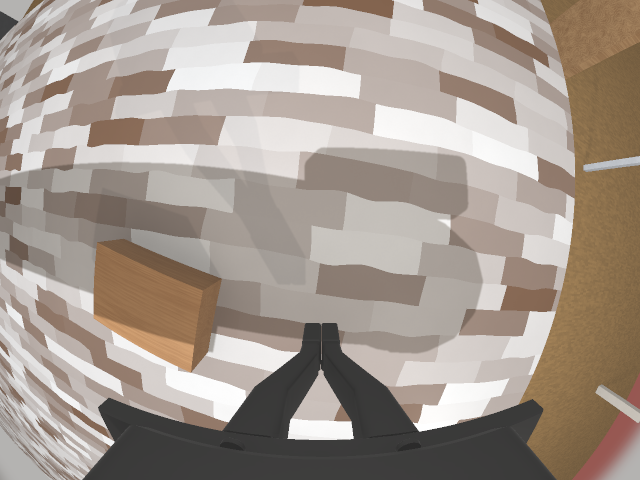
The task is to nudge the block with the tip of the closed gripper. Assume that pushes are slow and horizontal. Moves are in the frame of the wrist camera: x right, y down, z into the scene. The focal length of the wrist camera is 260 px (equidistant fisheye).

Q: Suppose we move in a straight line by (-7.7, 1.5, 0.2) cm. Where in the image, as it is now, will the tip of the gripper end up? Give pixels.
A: (174, 351)

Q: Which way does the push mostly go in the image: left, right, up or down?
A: left

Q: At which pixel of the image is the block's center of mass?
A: (150, 301)

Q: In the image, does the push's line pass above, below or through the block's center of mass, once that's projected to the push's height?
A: Below it

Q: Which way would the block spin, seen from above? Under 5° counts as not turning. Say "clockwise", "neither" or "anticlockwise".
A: clockwise

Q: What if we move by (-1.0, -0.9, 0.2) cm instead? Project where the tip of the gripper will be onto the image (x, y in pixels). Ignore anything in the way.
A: (299, 317)

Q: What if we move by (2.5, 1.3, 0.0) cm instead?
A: (373, 361)
